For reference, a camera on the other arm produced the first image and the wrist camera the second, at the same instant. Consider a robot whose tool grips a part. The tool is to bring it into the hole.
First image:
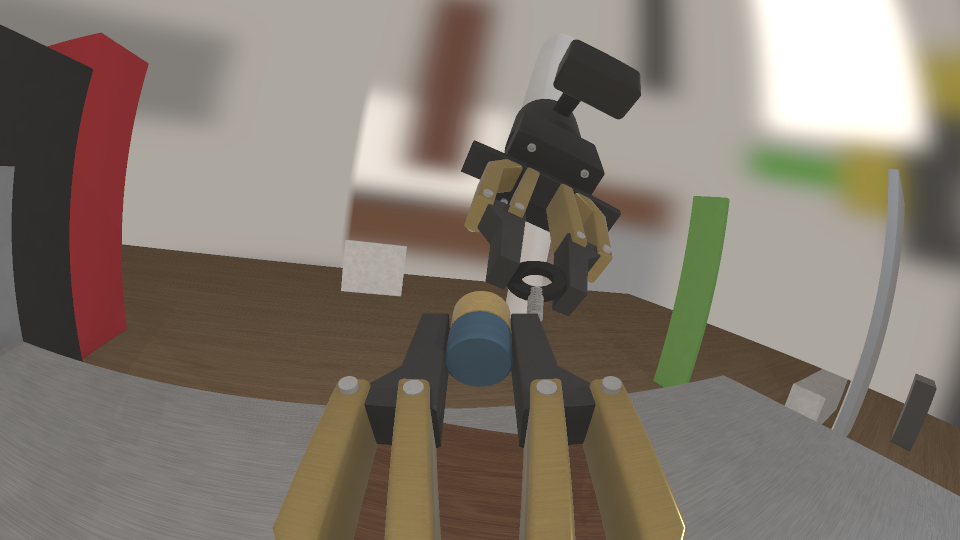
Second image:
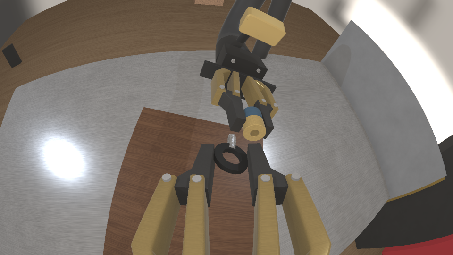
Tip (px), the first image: (534, 318)
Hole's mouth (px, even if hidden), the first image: (481, 315)
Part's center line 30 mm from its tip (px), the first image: (537, 270)
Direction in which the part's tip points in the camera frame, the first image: [-0.16, 0.54, -0.82]
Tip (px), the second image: (231, 136)
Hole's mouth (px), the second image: (254, 133)
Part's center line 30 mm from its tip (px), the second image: (230, 165)
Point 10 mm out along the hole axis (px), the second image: (256, 142)
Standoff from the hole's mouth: 0.0056 m
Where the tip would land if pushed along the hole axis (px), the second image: (231, 131)
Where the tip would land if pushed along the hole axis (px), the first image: (536, 327)
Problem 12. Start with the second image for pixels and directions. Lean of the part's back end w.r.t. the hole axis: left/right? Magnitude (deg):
Left, 2.0 degrees
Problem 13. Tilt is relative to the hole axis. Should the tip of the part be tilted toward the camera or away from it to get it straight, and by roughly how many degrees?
Toward the camera, 10.1°
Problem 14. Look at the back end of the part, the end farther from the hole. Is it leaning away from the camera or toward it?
Toward it
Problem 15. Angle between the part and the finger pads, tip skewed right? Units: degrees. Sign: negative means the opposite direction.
1.5
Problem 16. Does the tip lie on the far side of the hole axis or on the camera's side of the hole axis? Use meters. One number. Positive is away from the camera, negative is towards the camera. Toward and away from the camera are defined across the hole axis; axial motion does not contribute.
-0.0055
